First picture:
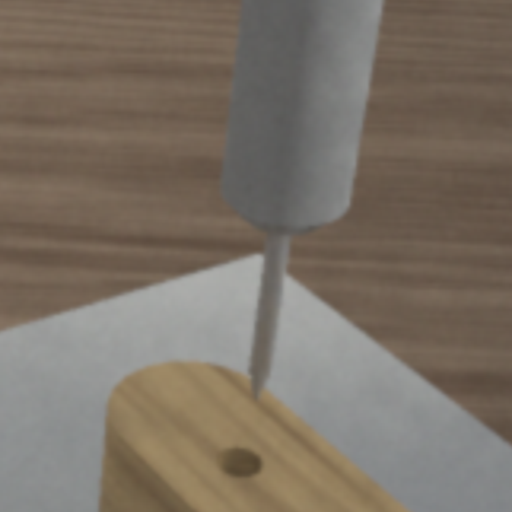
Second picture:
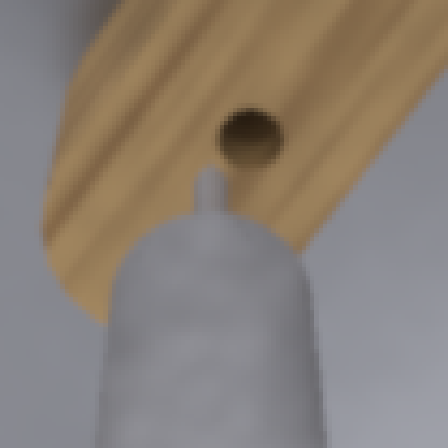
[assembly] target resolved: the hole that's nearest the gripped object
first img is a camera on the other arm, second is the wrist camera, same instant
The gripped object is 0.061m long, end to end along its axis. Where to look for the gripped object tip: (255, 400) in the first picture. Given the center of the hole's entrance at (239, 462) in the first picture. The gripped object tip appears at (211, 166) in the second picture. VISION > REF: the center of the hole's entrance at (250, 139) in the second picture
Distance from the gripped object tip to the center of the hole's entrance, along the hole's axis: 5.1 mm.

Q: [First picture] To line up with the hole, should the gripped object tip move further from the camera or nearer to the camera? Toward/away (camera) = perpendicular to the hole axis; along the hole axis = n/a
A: nearer
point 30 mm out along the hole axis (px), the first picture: (281, 153)
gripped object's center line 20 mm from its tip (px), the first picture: (284, 196)
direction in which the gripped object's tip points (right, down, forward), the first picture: [-0.07, 0.84, 0.54]
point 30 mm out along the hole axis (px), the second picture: (260, 347)
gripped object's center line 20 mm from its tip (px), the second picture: (211, 303)
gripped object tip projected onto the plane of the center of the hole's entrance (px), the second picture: (211, 138)
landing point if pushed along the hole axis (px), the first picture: (249, 446)
